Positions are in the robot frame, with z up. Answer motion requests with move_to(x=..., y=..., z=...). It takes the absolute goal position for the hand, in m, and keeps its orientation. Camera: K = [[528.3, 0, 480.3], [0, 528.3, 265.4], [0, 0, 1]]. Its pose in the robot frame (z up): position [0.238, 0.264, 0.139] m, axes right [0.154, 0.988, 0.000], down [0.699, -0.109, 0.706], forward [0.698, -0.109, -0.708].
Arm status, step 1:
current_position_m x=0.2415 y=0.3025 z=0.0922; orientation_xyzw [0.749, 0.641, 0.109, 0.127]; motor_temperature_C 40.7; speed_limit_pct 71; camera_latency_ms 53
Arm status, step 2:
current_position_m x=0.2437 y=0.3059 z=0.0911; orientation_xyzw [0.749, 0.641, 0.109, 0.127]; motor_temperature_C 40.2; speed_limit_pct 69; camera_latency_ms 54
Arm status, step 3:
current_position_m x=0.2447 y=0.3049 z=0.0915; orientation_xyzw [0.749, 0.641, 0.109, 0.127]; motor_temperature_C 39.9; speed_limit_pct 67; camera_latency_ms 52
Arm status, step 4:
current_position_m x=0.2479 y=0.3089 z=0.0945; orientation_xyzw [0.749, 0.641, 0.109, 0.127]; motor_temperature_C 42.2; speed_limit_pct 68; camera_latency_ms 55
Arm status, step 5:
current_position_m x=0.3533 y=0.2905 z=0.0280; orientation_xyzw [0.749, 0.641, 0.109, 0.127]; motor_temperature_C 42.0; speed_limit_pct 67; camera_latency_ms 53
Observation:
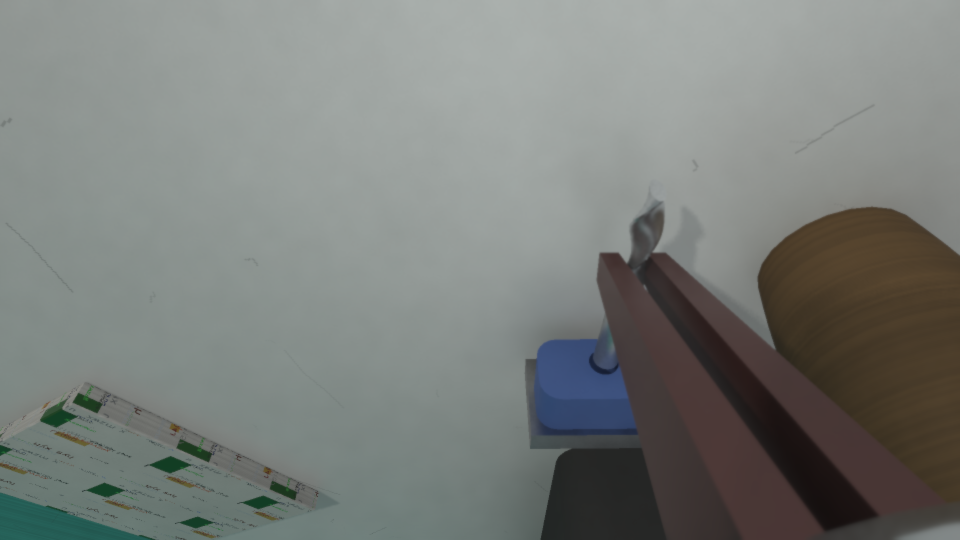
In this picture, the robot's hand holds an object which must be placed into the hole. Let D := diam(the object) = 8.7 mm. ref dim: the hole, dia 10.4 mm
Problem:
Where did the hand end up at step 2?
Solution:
x=0.2437 y=0.3059 z=0.0911
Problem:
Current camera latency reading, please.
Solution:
53 ms
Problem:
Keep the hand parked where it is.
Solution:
move_to(x=0.3533, y=0.2905, z=0.0280)
